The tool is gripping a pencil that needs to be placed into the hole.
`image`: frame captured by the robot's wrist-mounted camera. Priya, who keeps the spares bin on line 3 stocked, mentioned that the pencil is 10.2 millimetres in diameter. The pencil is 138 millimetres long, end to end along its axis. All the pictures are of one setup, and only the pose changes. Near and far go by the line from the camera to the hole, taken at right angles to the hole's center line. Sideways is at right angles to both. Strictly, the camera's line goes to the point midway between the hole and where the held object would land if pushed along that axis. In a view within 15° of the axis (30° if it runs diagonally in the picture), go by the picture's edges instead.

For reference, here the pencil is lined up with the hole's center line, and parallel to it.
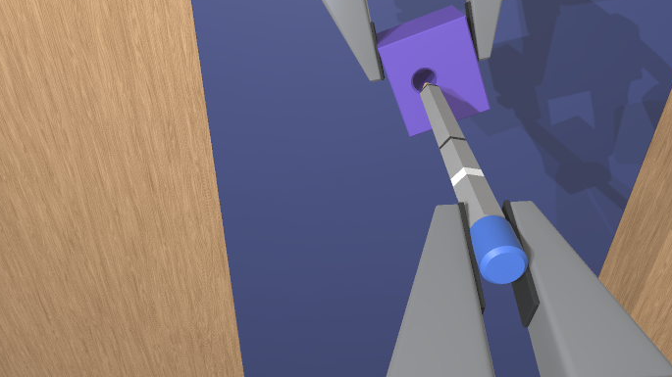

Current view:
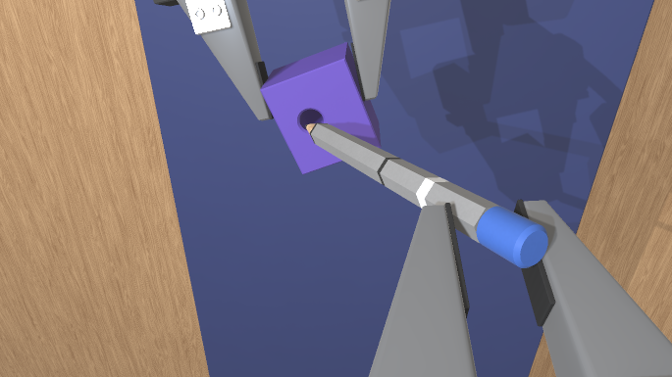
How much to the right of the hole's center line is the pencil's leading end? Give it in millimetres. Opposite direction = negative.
-1.7

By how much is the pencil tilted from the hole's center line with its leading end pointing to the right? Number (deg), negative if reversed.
-23

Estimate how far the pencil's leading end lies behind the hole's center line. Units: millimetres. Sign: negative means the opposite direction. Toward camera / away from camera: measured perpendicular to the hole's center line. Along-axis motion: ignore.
-1.4

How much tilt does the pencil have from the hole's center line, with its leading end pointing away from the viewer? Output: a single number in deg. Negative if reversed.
17
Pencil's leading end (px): (306, 125)
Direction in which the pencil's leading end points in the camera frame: [-0.49, -0.27, 0.83]
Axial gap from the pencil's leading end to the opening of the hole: 10.4 mm

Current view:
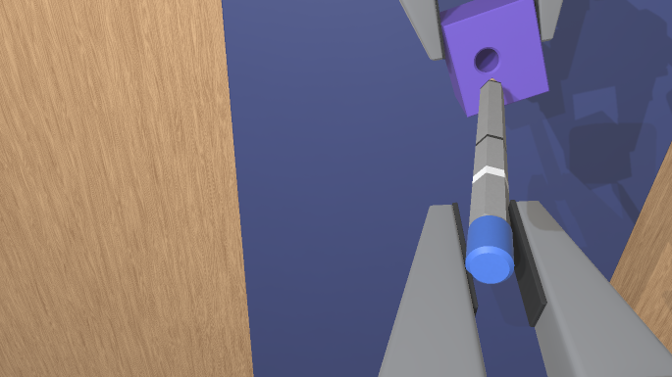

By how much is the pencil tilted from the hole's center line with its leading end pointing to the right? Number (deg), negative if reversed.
14

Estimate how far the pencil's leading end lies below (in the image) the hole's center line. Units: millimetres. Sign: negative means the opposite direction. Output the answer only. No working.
5.8

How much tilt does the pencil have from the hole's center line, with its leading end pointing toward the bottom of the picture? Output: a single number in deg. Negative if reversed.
-1
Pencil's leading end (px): (492, 78)
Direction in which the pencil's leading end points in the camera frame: [0.21, -0.46, 0.86]
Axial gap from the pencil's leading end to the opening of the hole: 10.8 mm

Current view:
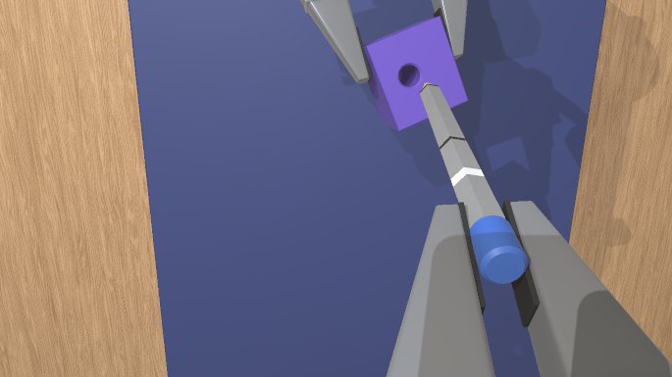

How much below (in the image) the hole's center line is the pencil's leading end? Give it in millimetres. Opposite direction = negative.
2.7

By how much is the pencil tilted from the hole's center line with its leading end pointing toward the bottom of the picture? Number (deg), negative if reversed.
-15

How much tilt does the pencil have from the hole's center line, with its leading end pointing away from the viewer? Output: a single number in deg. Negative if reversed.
10
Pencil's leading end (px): (425, 83)
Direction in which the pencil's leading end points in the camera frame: [-0.04, -0.45, 0.89]
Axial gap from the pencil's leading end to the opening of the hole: 26.7 mm
